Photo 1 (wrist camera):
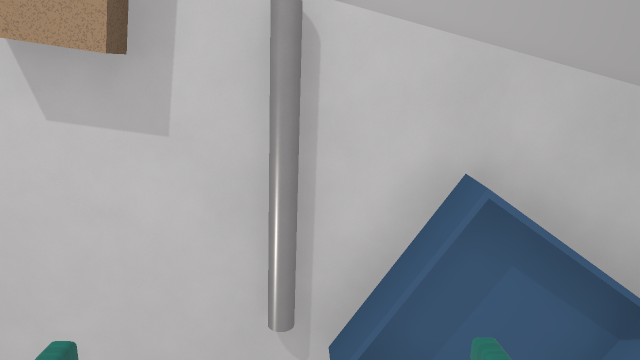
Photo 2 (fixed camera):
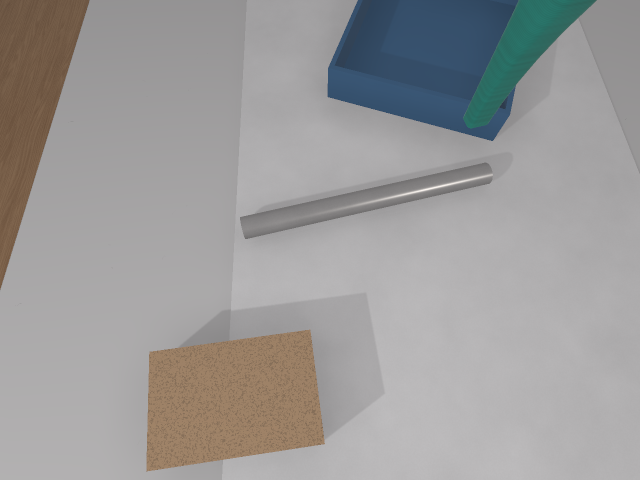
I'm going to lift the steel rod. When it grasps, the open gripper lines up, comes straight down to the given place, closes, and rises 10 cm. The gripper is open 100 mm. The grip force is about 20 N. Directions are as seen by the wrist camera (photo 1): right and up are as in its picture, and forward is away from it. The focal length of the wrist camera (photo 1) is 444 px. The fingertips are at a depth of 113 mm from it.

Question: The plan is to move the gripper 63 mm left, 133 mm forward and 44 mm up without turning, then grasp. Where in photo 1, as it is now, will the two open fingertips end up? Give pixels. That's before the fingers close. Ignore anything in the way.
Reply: (96, 179) and (278, 181)

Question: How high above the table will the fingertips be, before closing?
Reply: 11 mm

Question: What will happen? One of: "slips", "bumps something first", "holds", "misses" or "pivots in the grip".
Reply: bumps something first

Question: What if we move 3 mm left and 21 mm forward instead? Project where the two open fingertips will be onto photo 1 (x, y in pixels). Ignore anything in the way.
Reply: (107, 325) and (439, 322)

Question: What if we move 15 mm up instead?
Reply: (77, 294) and (471, 293)
